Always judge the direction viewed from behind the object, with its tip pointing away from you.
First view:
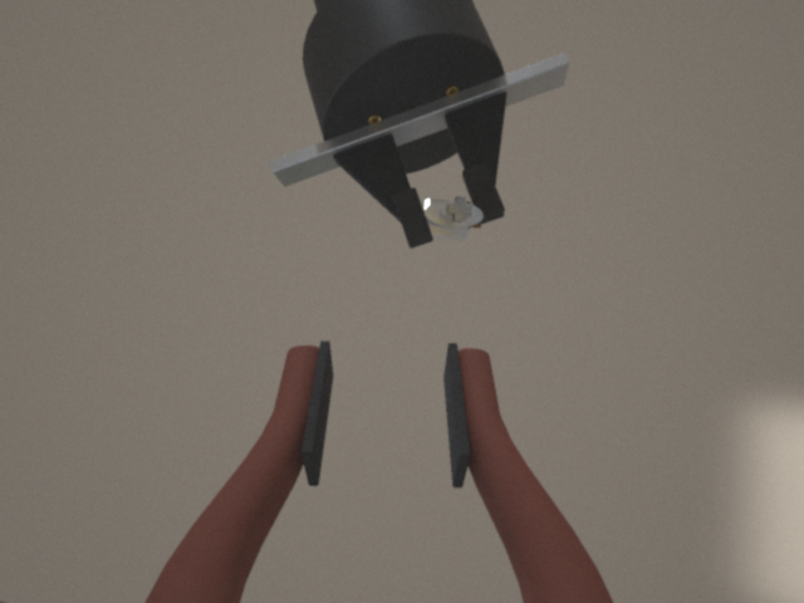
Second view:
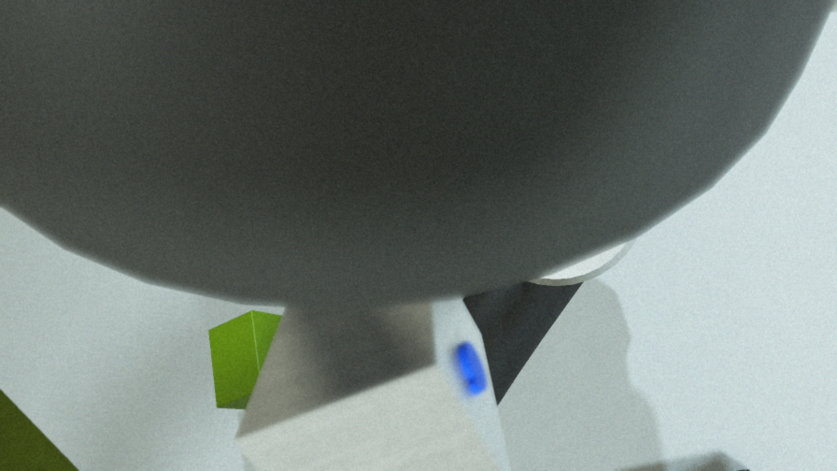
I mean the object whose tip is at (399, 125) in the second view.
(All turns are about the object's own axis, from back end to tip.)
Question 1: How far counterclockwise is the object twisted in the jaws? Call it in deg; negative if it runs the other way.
+24
